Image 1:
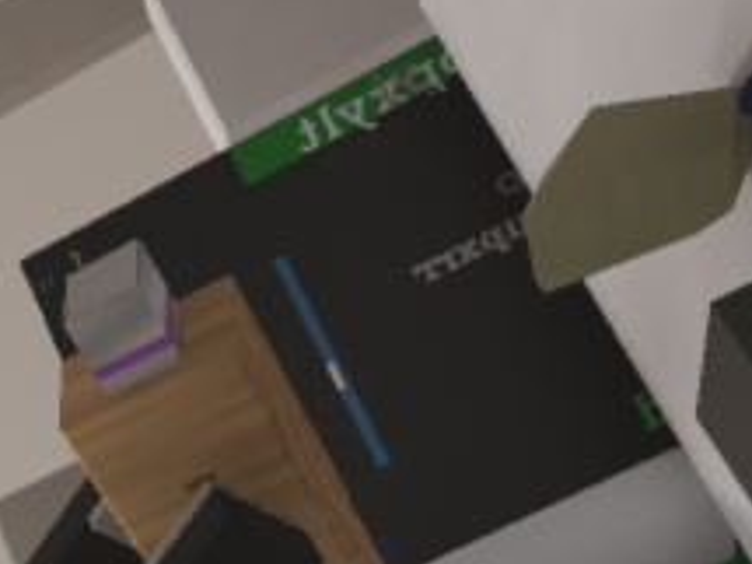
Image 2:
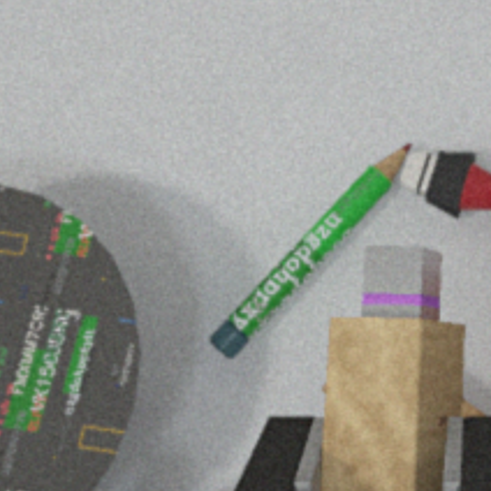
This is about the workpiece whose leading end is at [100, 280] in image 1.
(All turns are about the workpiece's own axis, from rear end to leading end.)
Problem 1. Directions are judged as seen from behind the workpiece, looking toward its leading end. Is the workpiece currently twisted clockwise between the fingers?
no

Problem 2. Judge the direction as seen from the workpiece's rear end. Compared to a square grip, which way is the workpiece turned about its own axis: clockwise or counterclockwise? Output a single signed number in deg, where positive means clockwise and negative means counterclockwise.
-16

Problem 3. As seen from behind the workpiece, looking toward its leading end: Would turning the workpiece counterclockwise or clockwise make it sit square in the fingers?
clockwise

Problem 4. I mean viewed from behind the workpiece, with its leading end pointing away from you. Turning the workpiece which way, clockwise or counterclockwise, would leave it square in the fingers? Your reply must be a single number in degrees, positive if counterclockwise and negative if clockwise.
-16

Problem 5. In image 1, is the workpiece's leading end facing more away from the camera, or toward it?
toward
